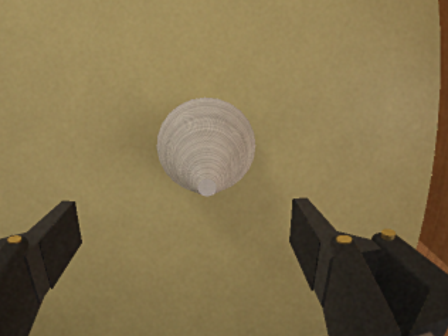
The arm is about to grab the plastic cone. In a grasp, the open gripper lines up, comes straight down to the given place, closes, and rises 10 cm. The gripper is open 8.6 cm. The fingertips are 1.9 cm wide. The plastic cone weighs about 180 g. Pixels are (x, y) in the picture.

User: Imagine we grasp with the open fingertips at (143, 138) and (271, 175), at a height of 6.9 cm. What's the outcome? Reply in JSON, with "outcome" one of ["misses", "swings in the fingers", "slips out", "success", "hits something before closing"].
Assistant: {"outcome": "success"}
